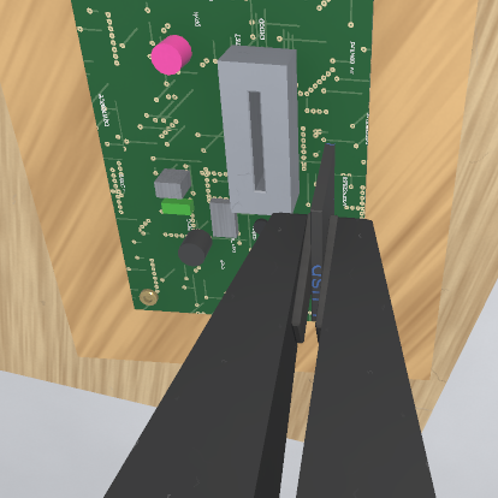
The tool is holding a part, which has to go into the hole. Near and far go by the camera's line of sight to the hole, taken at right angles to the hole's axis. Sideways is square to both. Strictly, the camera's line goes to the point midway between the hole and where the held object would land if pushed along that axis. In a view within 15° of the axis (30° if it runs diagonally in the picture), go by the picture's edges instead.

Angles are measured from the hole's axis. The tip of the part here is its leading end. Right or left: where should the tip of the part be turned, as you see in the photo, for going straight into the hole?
right

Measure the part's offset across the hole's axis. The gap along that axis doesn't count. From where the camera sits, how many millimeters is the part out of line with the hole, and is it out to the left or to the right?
19.3 mm, to the right

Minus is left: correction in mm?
-19.3 mm
